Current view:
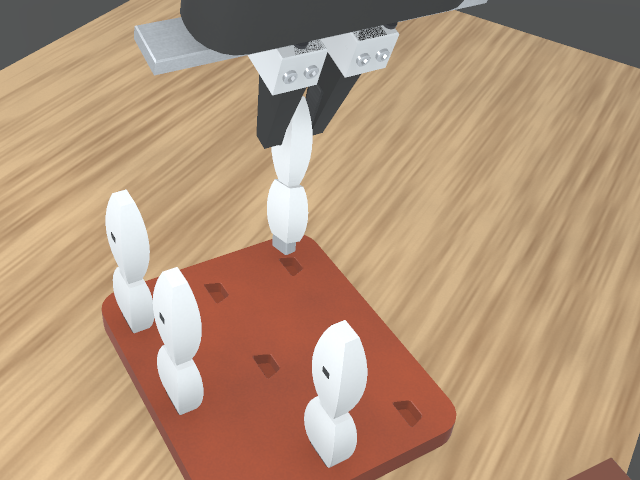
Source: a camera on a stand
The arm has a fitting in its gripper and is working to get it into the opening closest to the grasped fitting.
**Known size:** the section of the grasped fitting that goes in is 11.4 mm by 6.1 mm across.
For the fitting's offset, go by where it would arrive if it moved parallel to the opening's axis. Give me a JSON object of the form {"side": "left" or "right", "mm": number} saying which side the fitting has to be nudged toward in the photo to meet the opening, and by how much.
{"side": "right", "mm": 3.4}

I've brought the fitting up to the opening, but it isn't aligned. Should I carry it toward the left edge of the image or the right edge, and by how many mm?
The right edge, 3.4 mm

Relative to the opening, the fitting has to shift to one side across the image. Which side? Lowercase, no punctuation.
right

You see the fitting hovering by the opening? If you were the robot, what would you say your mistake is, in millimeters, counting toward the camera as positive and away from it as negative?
-4.6 mm

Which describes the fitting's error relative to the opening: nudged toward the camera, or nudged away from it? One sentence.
It's nudged away from the camera.

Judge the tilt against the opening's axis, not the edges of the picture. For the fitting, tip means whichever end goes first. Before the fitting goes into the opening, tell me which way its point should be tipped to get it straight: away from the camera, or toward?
Away

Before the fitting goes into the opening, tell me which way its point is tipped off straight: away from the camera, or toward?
Toward
